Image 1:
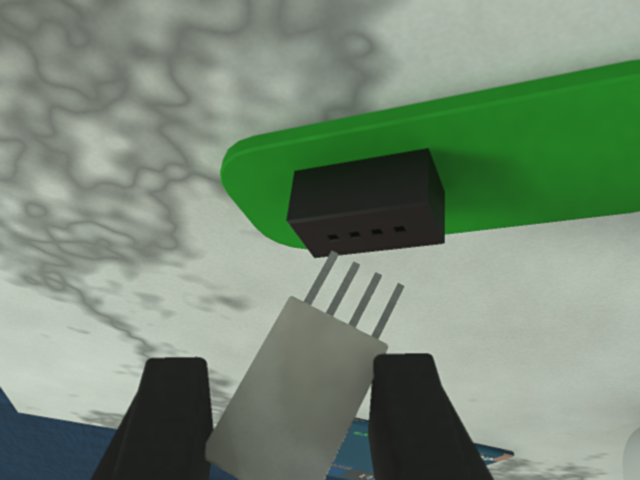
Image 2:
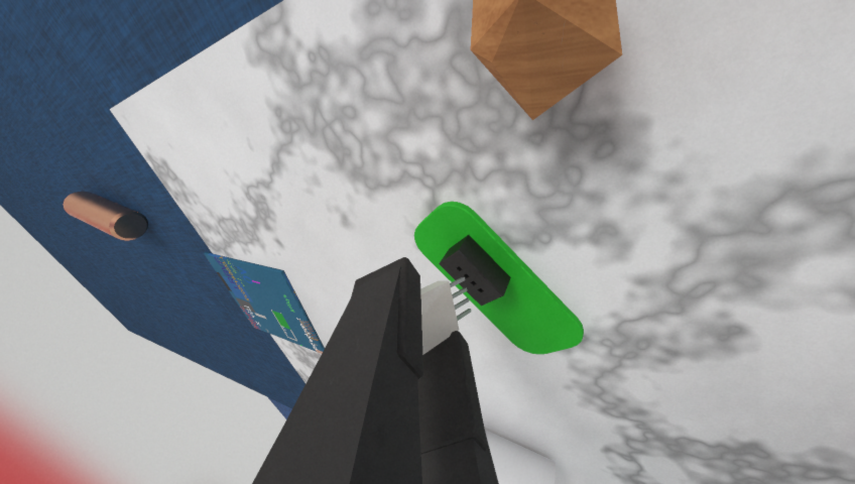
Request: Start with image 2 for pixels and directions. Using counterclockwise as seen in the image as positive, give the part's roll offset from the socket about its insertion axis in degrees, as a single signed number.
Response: -24
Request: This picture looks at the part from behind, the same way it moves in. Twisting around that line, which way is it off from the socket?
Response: Clockwise.
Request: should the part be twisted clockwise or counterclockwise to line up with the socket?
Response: counterclockwise
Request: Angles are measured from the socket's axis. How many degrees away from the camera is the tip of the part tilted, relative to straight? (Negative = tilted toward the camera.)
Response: 10°
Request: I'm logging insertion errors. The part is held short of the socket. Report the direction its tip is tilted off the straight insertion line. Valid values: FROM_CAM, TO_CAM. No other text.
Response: FROM_CAM
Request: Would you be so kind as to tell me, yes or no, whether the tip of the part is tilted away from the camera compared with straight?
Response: Yes
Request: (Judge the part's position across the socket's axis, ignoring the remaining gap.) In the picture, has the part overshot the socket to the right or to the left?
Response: It has overshot to the right.
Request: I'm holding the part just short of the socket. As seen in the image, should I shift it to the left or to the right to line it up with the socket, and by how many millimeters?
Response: To the left, 1.2 mm
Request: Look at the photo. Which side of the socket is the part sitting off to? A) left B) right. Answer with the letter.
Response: B
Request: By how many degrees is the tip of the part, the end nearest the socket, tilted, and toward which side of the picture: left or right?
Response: 21° to the right
